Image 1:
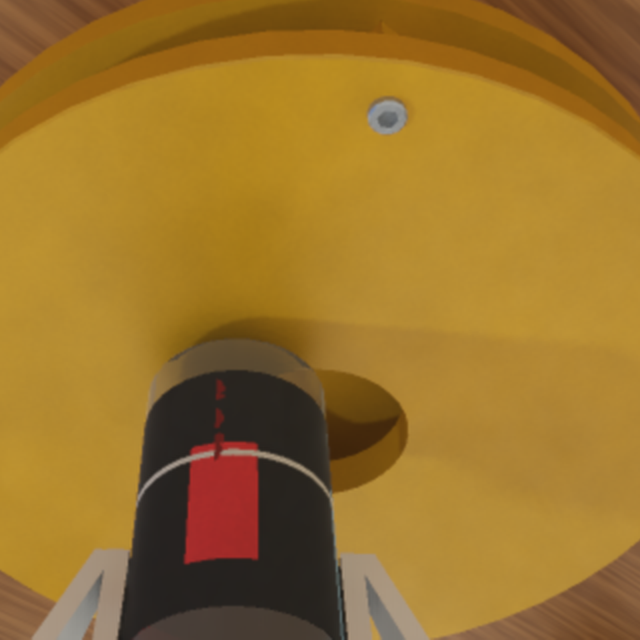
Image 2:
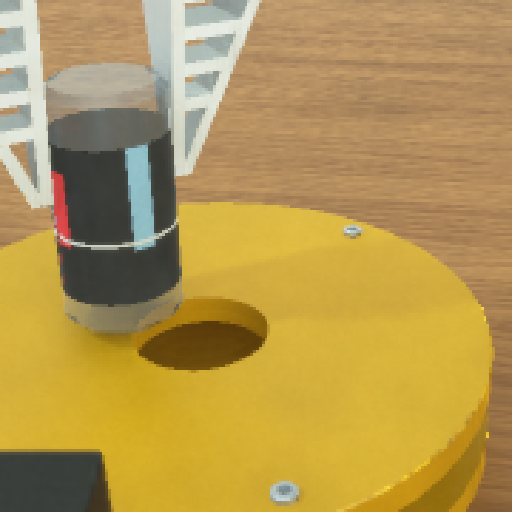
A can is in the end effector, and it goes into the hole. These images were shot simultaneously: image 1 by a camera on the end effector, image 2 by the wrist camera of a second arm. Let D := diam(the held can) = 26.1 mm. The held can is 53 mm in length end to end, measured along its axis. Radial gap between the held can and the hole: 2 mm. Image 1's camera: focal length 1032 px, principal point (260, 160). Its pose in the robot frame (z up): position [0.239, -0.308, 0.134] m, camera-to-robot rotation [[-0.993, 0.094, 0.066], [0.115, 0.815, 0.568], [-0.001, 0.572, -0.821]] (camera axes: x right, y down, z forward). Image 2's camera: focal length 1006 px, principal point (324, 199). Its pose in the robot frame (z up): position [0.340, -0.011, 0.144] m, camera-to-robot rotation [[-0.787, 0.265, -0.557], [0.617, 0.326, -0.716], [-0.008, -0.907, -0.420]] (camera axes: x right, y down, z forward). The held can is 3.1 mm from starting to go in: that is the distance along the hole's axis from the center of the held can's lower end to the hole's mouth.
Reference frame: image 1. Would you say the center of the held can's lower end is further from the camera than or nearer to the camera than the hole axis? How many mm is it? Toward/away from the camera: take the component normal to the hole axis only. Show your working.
Image 1: leading end at (236, 392), hole at (314, 435)
Image 2: leading end at (125, 307), hole at (200, 331)
Let g be the gap along the axis, d the offset away from image 1's camera, and s the offset to the right in image 1
s ≈ -11.9 mm
In image 1 it looks -6.7 mm out along the axis: 0.76 g + 0.64 d + 0.03 s = -6.7
In image 2 it looks 6.7 mm out along the axis: 0.85 g - 0.48 d + 0.22 s = 6.7
Solving: g = 3.2 mm, d = -13.7 mm
Final answer: 13.7 mm nearer
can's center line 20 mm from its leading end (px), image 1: (234, 505)
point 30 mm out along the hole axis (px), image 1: (323, 610)
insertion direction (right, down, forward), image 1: [0.00, -0.57, 0.82]
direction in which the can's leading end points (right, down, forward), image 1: [-0.01, -0.57, 0.82]
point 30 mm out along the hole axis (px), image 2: (192, 208)
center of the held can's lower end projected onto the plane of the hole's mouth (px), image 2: (126, 320)
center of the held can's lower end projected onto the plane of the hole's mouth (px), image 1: (236, 376)
